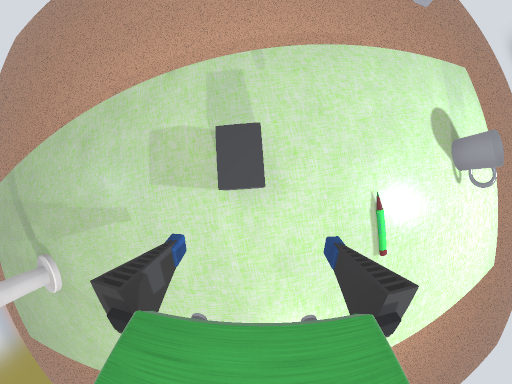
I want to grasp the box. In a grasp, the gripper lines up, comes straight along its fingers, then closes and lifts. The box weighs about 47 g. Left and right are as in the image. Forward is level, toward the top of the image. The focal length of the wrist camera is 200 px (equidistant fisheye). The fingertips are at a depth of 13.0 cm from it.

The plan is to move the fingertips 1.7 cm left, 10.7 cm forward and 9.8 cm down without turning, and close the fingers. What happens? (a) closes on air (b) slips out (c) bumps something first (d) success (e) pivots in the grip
d

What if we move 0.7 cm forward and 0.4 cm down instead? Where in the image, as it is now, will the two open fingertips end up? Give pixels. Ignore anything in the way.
[186, 232] and [322, 234]

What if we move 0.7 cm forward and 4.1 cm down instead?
[201, 224] and [309, 226]

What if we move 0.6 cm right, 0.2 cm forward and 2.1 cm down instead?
[202, 234] and [323, 235]

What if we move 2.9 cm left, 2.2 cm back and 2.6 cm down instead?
[167, 258] and [278, 264]
